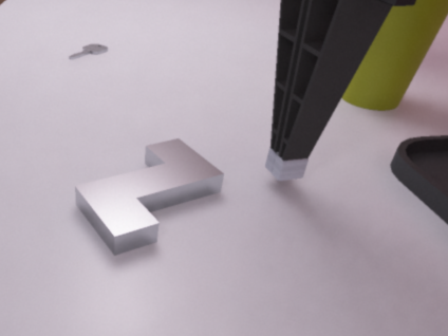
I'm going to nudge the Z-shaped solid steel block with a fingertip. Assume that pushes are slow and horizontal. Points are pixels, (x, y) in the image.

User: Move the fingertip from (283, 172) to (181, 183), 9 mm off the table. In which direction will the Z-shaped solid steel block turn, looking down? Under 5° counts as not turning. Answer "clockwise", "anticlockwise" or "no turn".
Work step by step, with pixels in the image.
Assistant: In the image, it goes mostly left.
The center of mass is at (150, 189).
The push's line passes through the center of mass.
Pushing left, through the center of mass, slides it with almost no turn.
Answer: no turn
